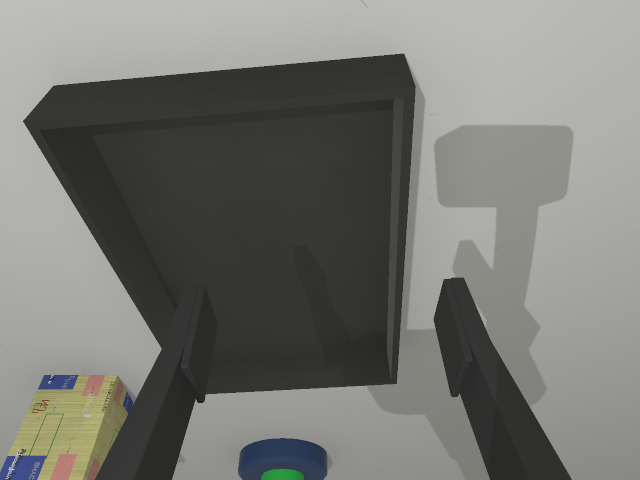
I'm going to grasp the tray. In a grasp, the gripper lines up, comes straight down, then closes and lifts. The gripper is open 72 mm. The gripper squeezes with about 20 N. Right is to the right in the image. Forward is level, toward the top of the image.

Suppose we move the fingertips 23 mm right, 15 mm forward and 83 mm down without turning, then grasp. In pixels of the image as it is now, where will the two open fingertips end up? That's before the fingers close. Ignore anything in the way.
(289, 127) and (459, 122)

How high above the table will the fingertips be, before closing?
7 mm

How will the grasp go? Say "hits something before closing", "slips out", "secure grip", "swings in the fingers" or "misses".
secure grip

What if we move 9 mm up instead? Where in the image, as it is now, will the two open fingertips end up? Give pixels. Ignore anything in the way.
(208, 327) and (443, 321)

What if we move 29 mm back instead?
(225, 353) and (423, 348)

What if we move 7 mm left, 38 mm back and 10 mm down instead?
(215, 342) and (398, 337)

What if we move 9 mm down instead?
(216, 283) and (432, 278)

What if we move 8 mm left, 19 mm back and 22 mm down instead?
(209, 290) and (397, 285)

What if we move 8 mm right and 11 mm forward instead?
(233, 282) and (471, 276)
